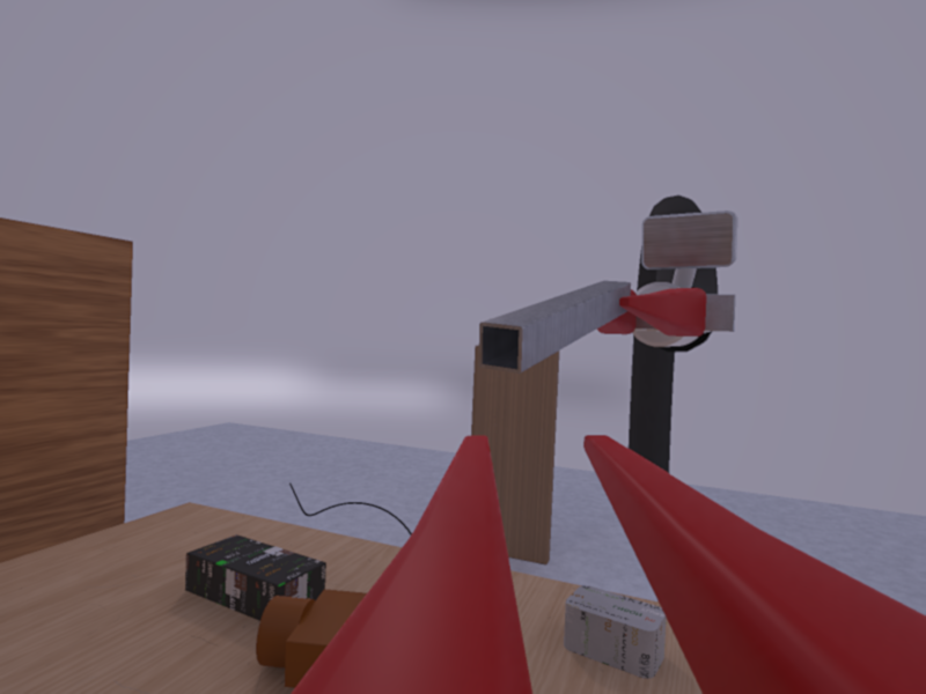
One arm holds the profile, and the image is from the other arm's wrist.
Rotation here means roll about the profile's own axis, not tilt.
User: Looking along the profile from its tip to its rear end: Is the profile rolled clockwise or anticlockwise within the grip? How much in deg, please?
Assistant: clockwise, 4°

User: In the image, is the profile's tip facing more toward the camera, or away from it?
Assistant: toward

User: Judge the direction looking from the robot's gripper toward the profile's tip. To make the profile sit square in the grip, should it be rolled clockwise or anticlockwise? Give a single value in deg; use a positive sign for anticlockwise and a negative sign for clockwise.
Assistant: -4
